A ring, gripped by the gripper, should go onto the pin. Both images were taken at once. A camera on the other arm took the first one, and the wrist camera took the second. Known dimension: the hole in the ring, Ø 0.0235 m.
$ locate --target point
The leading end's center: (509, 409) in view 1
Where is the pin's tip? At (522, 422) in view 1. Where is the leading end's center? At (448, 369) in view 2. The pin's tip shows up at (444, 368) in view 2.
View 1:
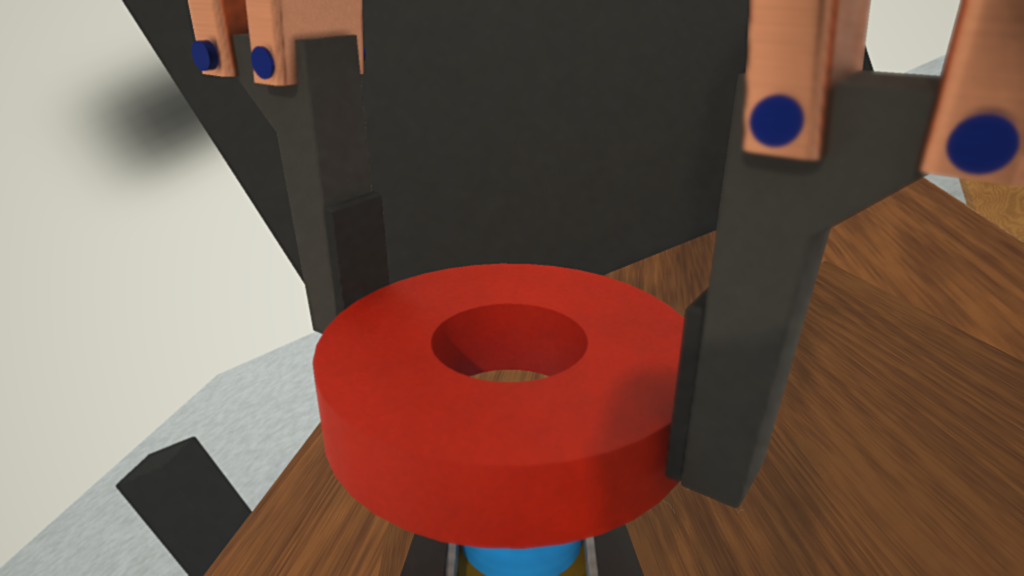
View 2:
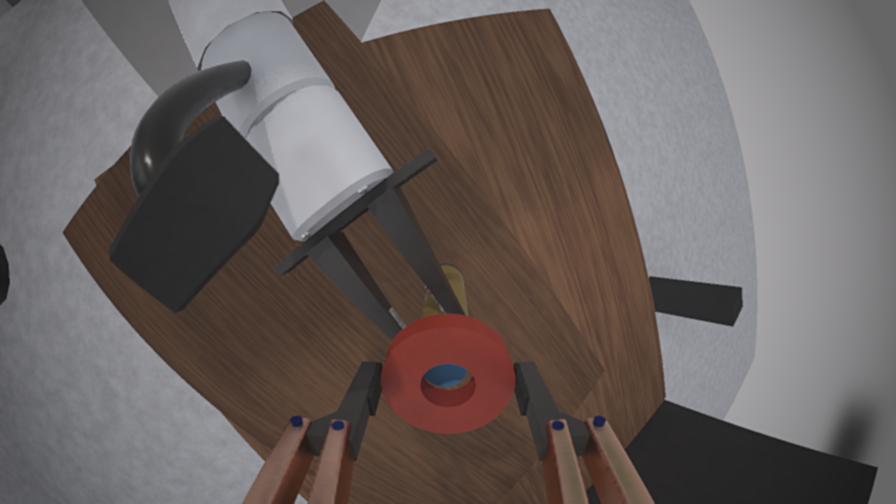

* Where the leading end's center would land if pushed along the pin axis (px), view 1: (509, 422)
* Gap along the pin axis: 2.4 mm
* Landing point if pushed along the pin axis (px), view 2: (448, 366)
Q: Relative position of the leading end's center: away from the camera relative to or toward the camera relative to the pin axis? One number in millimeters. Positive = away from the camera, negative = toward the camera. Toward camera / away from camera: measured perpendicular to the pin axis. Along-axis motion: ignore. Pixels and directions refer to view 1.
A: 0.2
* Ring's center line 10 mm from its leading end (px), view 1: (509, 355)
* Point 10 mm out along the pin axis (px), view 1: (522, 369)
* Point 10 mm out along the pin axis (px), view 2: (444, 381)
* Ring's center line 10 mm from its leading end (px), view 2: (448, 382)
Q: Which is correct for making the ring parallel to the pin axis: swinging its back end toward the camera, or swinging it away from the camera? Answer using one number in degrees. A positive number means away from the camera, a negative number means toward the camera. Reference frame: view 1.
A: 0.0
